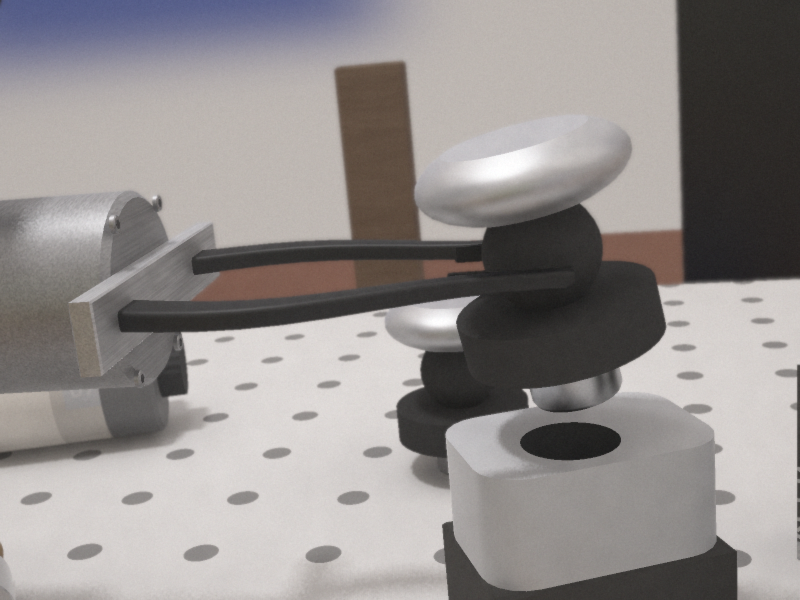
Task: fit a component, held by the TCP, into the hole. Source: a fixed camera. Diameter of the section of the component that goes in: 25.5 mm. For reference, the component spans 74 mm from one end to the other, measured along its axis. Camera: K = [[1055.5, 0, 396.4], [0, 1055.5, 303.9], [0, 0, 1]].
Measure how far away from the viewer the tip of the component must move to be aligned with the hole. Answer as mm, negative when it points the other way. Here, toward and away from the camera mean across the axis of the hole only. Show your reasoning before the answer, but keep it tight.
Leading end at [577, 392], hole at [570, 440]
Gap along the axis ≈ 11.3 mm
Pushed straight in, it lands at [579, 429]
Its miss has a component of 10.1 px away from the viewer
Scale that way ≈ 1.35 px/mm
Offset = 10.1 / 1.35 = 7.5 mm
Final answer: -7.5

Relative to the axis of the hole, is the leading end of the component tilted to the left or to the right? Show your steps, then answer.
Leading end at [577, 392]
50 mm back along its center line: [534, 224]
If it were straight, that would be at [568, 215]
The difference has a component of 33.9 px to the left
At about 3.79 px/mm, that's 33.9 / 3.79 = 8.9 mm
Its upper end leans asin(8.9 / 50) = 10° that way, so its leading end points to the right
Final answer: Right

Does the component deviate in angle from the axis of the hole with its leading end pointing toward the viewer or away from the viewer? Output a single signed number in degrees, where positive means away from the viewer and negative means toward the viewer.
4

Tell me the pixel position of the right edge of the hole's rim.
[621, 438]
